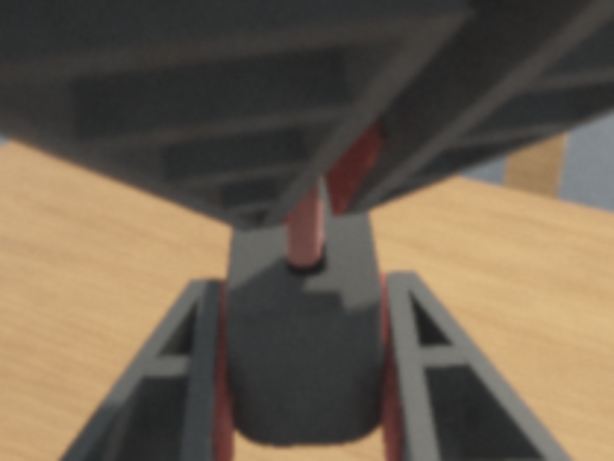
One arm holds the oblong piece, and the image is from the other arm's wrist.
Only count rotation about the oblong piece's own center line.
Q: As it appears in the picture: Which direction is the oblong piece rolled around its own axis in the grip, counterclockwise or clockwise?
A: clockwise

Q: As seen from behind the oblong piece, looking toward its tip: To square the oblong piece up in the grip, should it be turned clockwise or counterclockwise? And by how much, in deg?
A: 20 deg counterclockwise

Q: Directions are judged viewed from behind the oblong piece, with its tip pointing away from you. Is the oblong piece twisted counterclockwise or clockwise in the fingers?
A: clockwise

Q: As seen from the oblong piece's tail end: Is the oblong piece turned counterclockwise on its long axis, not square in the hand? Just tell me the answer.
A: no
